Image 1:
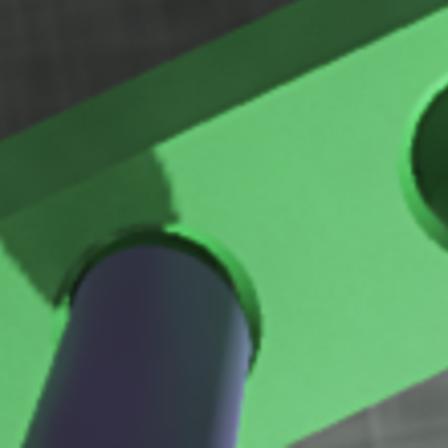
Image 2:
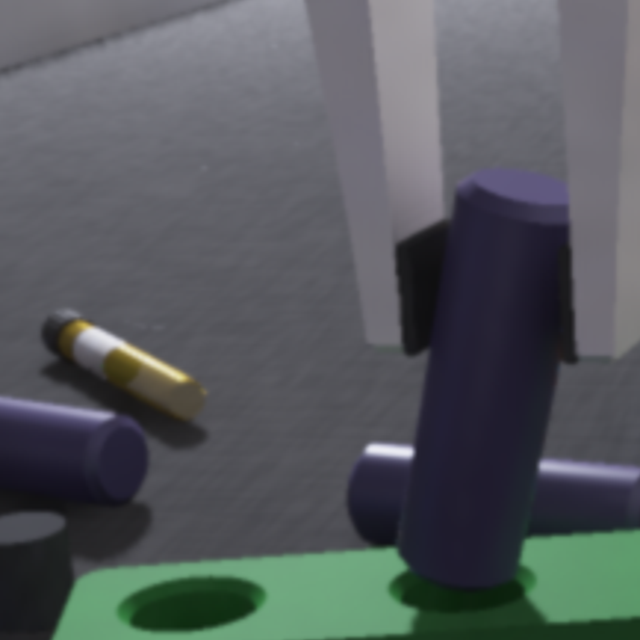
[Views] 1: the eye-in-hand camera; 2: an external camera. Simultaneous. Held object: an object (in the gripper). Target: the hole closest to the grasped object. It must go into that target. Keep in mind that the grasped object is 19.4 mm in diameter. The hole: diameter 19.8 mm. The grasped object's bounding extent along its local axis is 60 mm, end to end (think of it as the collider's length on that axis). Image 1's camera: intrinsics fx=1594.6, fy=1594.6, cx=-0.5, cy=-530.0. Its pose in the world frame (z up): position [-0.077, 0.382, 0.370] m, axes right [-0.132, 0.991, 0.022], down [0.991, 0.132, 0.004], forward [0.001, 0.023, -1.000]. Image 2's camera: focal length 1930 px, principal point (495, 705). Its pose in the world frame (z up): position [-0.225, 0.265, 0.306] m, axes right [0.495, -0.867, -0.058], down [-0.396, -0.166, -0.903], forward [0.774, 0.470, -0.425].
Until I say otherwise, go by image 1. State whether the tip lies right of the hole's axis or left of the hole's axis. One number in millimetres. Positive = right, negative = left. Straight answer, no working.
0.5
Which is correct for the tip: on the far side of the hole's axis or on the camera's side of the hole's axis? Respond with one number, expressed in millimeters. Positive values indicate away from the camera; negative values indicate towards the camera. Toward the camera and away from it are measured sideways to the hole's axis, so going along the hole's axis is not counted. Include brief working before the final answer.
Image 1: tip at (161, 327), hole at (156, 327)
Image 2: tip at (455, 567), hole at (462, 583)
Let g be the gap along the axis, d the offset away from image 1's camera, and s the offset to the right in image 1
s ≈ 0.5 mm
In image 1 it looks 0.1 mm out along the axis: 0.49 g + 0.87 d = 0.1
In image 2 it looks 2.5 mm out along the axis: 0.93 g + 0.36 d + 0.08 s = 2.5
Solving: g = 3.3 mm, d = -1.8 mm
So: -1.8
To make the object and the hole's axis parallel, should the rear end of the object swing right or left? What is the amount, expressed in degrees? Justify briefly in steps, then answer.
Tip at (161, 327)
20 mm back along its center line: (134, 435)
If it were straight, that would be at (186, 440)
The difference has a component of 50.7 px left
At about 10.42 px/mm, that's 50.7 / 10.42 = 4.9 mm
Its rear end leans asin(4.9 / 20) = 14° that way, so its tip points right
So: 14 deg right
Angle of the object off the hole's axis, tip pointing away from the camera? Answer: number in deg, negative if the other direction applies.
4
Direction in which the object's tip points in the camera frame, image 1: [0.23, 0.00, 0.97]
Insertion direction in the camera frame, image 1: [-0.02, 0.00, 1.00]
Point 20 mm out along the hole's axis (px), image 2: (453, 461)
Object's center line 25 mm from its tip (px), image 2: (483, 419)
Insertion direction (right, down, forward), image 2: [0.06, 0.90, 0.43]
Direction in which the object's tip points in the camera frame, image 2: [-0.17, 0.84, 0.51]
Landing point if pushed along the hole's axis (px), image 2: (457, 588)
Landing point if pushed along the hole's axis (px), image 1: (157, 310)
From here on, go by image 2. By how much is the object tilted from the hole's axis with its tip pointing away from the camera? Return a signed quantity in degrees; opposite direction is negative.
6
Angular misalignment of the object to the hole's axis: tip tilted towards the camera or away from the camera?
Away
